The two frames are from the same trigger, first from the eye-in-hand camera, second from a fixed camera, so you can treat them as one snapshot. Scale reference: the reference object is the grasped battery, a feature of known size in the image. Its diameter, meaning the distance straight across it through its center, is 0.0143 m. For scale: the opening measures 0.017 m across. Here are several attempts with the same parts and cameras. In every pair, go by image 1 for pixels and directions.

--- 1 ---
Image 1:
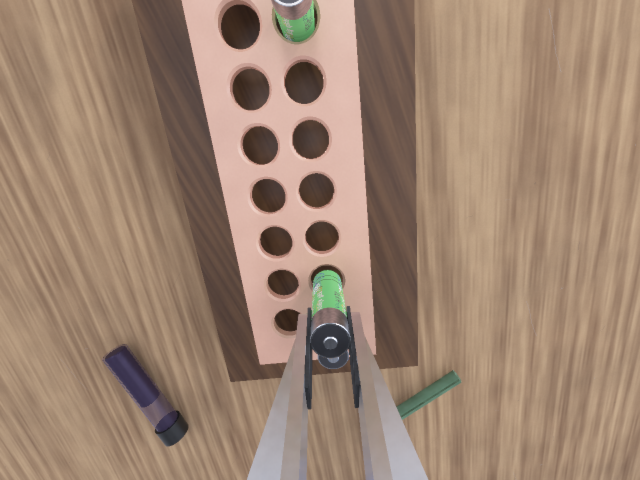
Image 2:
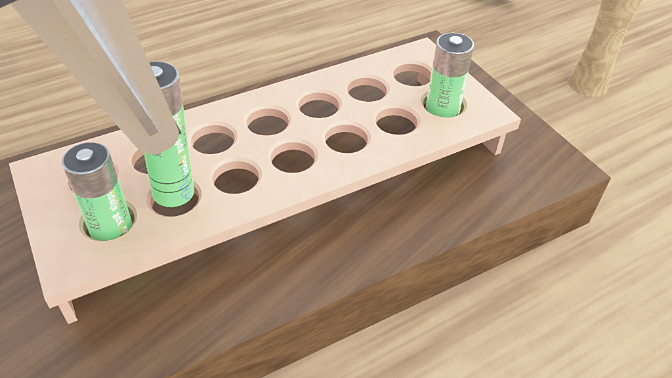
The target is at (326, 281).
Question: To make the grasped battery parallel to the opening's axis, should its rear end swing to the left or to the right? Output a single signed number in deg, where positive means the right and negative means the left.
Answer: 0
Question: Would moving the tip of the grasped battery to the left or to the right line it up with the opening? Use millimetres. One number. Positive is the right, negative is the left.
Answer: -0.2
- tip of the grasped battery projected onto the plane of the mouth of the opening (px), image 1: (327, 281)

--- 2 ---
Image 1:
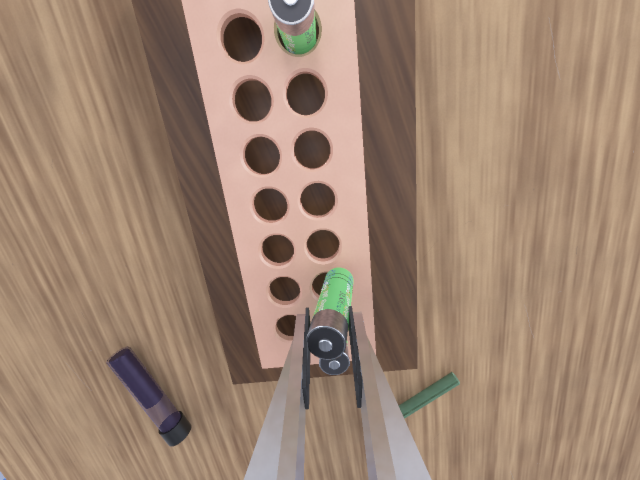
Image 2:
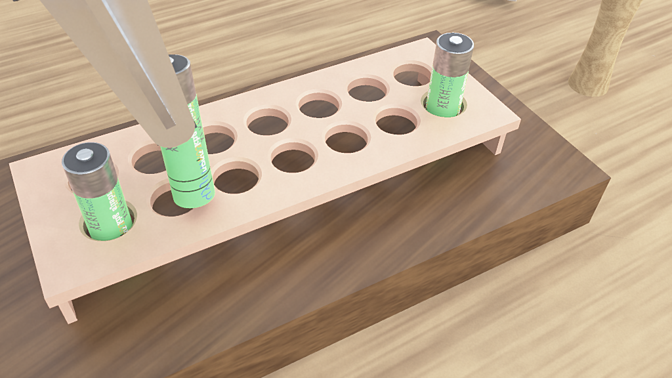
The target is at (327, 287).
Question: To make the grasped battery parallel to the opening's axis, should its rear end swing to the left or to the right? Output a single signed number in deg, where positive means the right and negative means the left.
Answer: 9
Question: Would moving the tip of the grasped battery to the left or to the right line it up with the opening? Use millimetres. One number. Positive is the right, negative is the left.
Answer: -6.3
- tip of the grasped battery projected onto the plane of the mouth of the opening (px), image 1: (339, 276)
